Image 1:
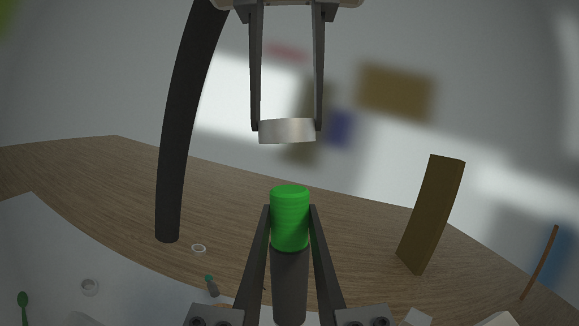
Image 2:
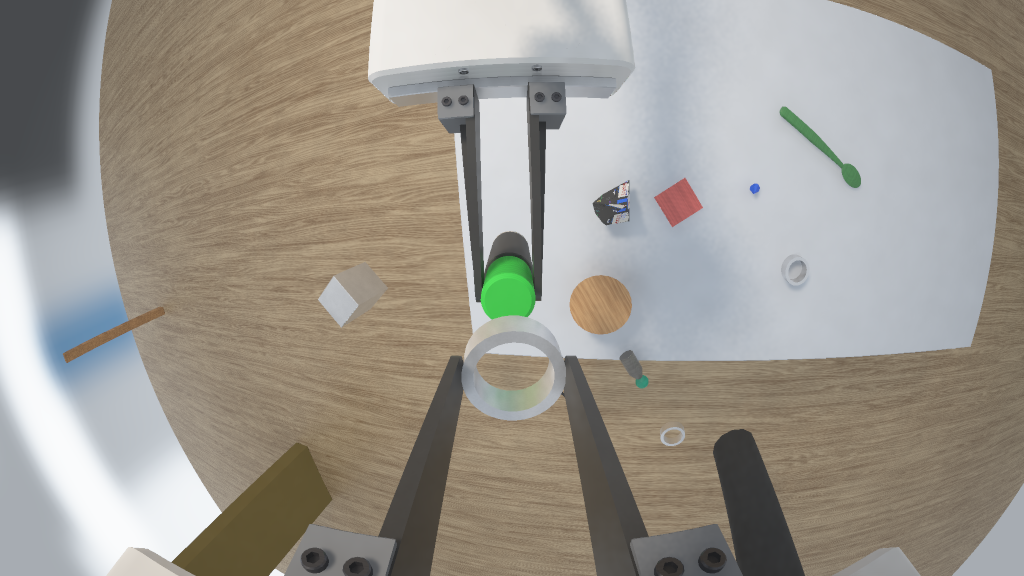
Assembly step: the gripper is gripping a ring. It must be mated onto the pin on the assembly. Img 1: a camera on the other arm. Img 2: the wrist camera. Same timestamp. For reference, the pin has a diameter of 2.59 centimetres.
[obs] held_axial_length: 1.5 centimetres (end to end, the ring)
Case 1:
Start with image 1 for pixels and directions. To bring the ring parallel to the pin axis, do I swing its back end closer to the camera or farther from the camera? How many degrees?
1° closer
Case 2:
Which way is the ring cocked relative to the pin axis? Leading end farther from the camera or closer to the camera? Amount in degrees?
1° closer
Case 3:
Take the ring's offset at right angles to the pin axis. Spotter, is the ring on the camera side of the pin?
No
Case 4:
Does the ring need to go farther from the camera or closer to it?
Closer to the camera, by 15.5 mm.
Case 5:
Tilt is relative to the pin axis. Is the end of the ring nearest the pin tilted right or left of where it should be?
right
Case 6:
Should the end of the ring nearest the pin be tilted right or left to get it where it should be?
left
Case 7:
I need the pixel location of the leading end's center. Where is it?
(287, 141)
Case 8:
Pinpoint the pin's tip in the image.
(289, 188)
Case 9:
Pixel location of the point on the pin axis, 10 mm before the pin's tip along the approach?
(289, 173)
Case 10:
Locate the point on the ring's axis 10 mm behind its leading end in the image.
(286, 127)
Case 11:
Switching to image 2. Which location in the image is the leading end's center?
(512, 359)
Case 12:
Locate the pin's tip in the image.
(508, 300)
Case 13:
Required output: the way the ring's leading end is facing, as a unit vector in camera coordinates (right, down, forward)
[-0.04, -0.30, 0.95]
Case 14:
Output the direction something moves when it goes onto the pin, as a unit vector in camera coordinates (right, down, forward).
[0.00, -0.29, 0.96]
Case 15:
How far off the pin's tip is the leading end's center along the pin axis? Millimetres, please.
29.0 mm
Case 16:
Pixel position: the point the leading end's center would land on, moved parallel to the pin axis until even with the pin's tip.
(512, 331)
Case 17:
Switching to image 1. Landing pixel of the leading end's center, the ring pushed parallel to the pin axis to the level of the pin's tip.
(287, 182)
